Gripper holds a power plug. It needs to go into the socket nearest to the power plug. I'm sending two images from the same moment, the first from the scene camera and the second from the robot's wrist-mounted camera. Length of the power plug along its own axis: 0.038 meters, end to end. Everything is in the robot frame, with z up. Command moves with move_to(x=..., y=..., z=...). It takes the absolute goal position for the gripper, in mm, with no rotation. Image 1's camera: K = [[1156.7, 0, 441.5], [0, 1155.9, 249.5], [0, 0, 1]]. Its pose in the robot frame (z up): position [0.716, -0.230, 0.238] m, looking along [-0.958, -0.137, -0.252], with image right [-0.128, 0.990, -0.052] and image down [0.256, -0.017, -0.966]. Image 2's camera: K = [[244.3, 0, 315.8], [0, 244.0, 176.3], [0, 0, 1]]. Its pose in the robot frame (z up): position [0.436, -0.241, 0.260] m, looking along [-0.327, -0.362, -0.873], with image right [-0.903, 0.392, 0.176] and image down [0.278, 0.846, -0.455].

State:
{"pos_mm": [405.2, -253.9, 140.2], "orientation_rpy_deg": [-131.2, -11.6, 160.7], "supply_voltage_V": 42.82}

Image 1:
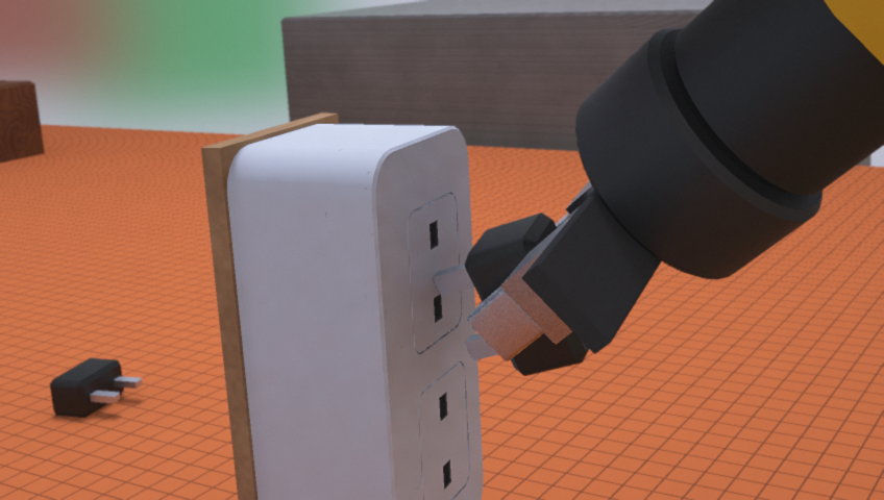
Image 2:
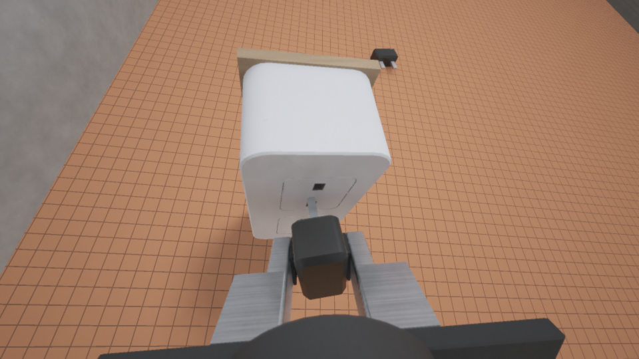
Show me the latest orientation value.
[-131.2, -11.6, 160.7]

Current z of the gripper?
140.2
